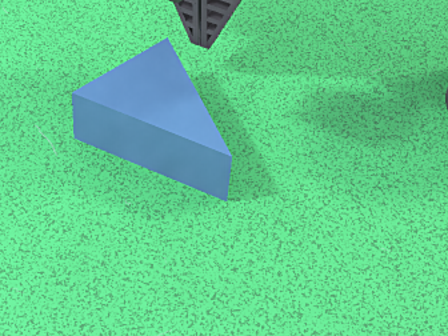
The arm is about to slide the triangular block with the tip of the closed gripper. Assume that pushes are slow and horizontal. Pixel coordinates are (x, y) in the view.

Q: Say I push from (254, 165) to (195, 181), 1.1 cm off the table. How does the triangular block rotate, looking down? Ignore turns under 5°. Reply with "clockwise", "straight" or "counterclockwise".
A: clockwise

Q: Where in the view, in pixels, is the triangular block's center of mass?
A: (155, 116)
